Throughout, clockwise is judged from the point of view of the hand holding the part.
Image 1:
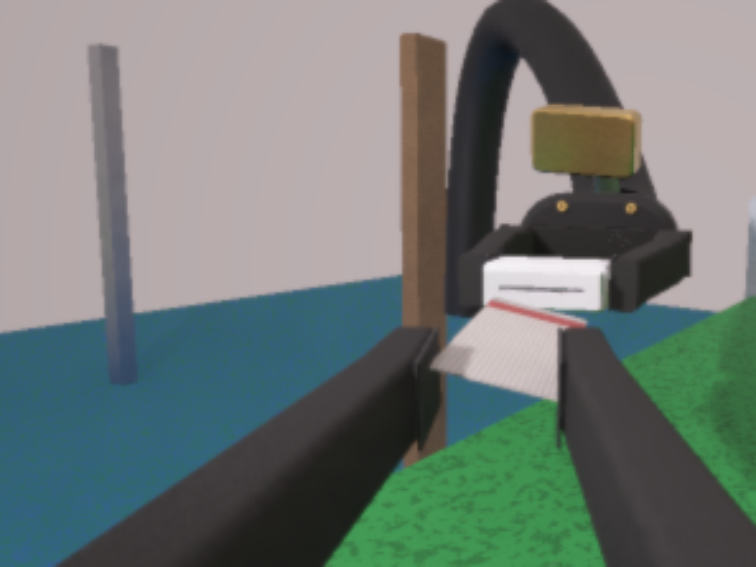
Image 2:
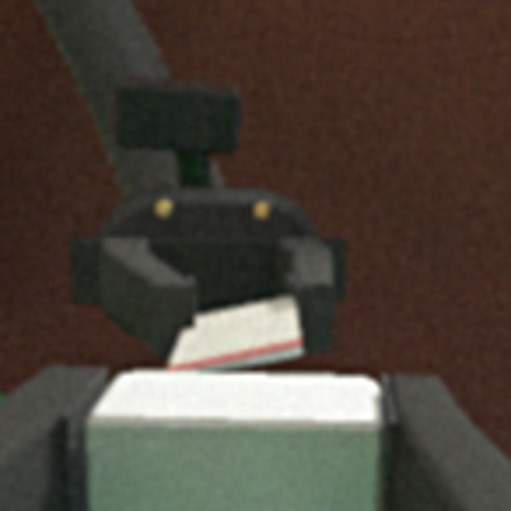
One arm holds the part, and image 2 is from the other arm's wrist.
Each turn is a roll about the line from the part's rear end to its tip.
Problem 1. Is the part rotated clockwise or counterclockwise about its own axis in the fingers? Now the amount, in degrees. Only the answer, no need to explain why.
Clockwise, 13°
